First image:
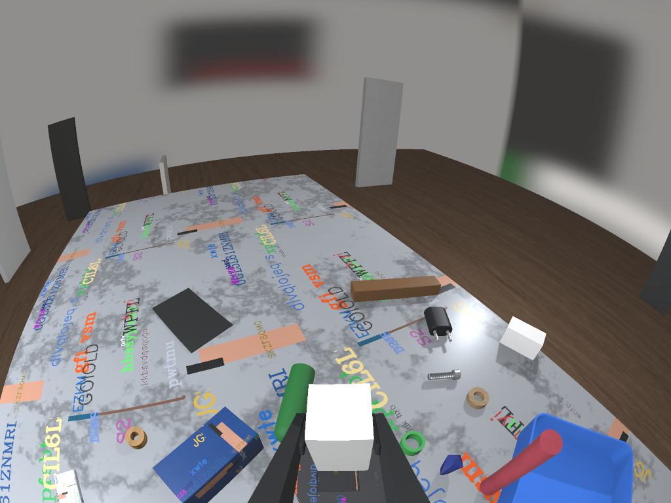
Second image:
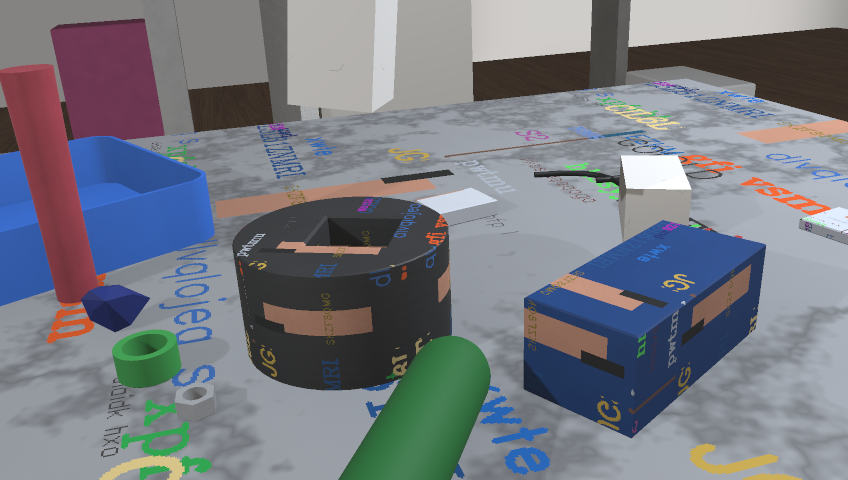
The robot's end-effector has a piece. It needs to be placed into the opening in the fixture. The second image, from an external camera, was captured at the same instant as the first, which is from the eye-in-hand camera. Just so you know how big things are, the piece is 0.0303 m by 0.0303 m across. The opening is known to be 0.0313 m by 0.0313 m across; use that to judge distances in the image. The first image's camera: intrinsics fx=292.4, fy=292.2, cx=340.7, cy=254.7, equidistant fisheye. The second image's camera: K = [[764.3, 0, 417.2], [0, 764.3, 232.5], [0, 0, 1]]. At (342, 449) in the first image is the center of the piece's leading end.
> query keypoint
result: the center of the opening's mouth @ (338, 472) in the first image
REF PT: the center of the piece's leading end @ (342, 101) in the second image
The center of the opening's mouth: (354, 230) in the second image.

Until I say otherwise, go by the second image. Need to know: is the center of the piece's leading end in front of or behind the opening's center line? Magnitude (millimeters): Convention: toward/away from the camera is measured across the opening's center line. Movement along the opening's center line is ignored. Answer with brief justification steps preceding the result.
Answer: The second image: lower end at (342, 101), opening at (354, 230)
The first image: lower end at (342, 449), opening at (338, 472)
Let g be the gap along the axis, d the offset away from the second image's camera, and s the offset to the right in the second image
s ≈ -0.5 mm
In the second image it looks 46.8 mm out along the axis: 0.93 g + 0.36 d = 46.8
In the first image it looks 15.9 mm out along the axis: 0.29 g - 0.84 d - 0.46 s = 15.9
Solving: g = 50.8 mm, d = -1.1 mm
Answer: in front, 1.1 mm
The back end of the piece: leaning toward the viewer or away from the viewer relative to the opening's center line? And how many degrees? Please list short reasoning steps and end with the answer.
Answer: If it were straight, the piece would be seen about 79° from end-on
It's seen about 80° from end-on
Its back end leans 80 - 79 = 1° away from the viewer, so its lower end points toward the viewer
Answer: away, 1 degree
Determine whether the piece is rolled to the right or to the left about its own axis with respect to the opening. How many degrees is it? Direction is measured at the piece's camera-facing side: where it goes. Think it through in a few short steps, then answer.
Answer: Across its lower end, its midline runs from (302, 97) to (383, 105)
Matched to the opening, that would run from (302, 97) to (383, 104)
So it's rolled about 2° to the left
Answer: left, 2 degrees
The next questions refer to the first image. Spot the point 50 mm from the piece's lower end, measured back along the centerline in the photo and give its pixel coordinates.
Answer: (339, 418)
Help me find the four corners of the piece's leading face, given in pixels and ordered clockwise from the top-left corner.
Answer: (319, 428), (366, 427), (368, 470), (317, 470)
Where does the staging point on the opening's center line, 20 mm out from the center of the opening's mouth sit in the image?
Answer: (339, 465)
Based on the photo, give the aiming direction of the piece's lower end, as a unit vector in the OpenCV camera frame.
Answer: [0.03, 0.83, 0.55]
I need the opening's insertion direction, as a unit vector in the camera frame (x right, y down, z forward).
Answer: [-0.06, 0.86, 0.51]
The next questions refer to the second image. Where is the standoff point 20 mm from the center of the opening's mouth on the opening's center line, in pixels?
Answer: (350, 180)
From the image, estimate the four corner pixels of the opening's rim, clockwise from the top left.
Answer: (327, 215), (402, 216), (385, 246), (303, 244)
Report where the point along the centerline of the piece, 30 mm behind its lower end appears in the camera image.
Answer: (344, 15)
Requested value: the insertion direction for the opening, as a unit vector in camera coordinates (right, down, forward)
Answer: [0.05, 0.93, 0.37]
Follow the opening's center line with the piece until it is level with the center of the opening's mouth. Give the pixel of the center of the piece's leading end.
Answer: (353, 231)
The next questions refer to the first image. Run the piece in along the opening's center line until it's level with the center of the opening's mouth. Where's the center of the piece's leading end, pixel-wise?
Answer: (338, 470)
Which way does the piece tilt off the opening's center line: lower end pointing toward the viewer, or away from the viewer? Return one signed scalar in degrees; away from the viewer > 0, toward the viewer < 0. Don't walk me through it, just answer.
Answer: 4
